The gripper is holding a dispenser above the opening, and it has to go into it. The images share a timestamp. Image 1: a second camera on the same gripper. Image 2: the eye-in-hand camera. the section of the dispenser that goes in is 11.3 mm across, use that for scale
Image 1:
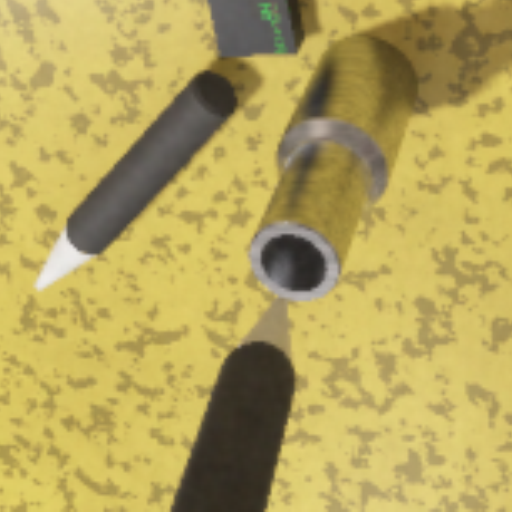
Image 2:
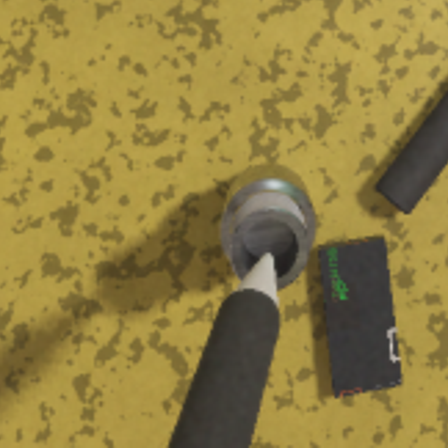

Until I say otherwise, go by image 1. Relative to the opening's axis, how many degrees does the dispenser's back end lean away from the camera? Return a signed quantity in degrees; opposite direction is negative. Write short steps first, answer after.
If it were straight, the dispenser would be seen about 46° from end-on
It's seen about 28° from end-on
Its back end leans 46 - 28 = 18° closer to the camera, so its tip points farther from the camera
=> -18
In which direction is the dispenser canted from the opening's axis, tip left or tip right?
Left
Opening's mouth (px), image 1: (293, 263)
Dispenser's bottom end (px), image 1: (280, 302)
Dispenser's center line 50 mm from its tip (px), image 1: (224, 490)
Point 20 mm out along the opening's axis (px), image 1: (259, 348)
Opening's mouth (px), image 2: (269, 249)
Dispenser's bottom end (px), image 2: (267, 258)
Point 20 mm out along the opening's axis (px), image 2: (270, 268)
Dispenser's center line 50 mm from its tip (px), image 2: (221, 407)
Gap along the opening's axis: 9.6 mm
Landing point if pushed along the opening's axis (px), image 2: (267, 249)
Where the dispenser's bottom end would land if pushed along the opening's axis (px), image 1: (296, 263)
